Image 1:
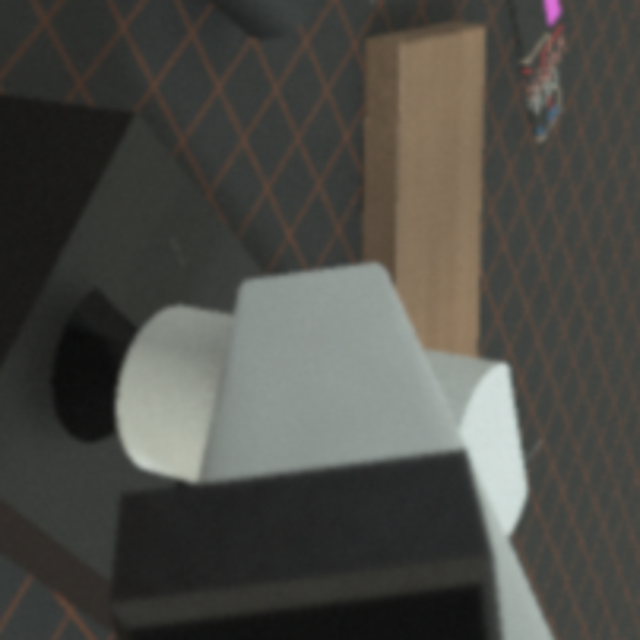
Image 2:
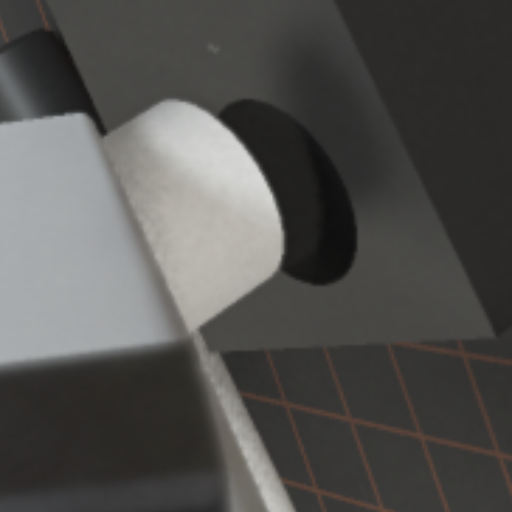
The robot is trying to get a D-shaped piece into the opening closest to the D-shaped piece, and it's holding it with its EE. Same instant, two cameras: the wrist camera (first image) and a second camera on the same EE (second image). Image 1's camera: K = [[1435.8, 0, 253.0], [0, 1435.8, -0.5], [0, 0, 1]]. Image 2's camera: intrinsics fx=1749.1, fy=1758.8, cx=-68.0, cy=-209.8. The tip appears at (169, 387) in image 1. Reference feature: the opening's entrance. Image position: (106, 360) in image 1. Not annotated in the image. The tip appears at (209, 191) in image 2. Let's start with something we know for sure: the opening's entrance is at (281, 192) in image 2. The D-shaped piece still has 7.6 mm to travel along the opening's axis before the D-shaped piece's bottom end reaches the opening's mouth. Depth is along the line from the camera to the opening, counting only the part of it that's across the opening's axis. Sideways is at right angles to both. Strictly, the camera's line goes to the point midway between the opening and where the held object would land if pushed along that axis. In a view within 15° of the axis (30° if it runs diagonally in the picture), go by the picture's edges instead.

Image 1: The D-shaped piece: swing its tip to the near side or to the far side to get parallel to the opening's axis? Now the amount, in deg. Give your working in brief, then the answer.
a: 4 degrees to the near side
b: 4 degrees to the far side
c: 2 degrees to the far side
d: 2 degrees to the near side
Tip at (169, 387)
30 mm back along its center line: (392, 436)
If it were straight, that would be at (394, 448)
The difference has a component of 3.9 px to the near side
At about 4.16 px/mm, that's 3.9 / 4.16 = 0.9 mm
Its tail end leans asin(0.9 / 30) = 2° that way, so its tip points to the far side
=> d
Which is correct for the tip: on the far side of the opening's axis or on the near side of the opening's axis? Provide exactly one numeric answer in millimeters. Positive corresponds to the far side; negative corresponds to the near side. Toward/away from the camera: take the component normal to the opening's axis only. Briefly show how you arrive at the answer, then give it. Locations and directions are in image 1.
Image 1: tip at (169, 387), opening at (106, 360)
Image 2: tip at (209, 191), opening at (281, 192)
Let g be the gap along the axis, d the offset away from image 1's camera, and s the offset downward in image 1
s ≈ 1.2 mm
In image 1 it looks 8.1 mm out along the axis: 0.8 g + 0.6 d = 8.1
In image 2 it looks -3.5 mm across the axis (down is positive): -0.99 d - 0.11 s = -3.5
Solving: g = 7.6 mm, d = 3.4 mm
=> 3.4
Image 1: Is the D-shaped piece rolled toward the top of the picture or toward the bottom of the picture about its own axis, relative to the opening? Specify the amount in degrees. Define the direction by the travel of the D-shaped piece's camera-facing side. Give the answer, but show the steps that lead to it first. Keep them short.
Across its tip, its midline runs from (153, 318) to (185, 455)
Matched to the opening, that would run from (130, 349) to (206, 422)
So it's rolled about 30° toward the top of the picture
=> 30 degrees up
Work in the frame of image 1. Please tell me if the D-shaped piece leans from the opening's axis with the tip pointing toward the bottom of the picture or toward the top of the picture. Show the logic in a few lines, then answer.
Tip at (169, 387)
30 mm back along its center line: (392, 436)
If it were straight, that would be at (394, 448)
The difference has a component of 10.7 px toward the top of the picture
At about 9.78 px/mm, that's 10.7 / 9.78 = 1.1 mm
Its tail end leans asin(1.1 / 30) = 2° that way, so its tip points toward the bottom of the picture
=> down
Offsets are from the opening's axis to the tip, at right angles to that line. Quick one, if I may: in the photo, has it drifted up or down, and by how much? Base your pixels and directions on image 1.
Down, 1.2 mm
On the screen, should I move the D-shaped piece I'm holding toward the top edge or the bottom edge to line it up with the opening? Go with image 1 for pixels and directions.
top
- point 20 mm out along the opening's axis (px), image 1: (244, 396)
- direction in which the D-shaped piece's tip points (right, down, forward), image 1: [-0.82, -0.02, 0.57]
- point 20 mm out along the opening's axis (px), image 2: (127, 285)
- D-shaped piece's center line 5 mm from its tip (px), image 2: (171, 216)
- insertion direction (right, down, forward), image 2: [0.80, -0.31, 0.51]
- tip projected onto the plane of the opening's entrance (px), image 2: (265, 158)
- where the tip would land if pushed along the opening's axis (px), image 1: (119, 374)
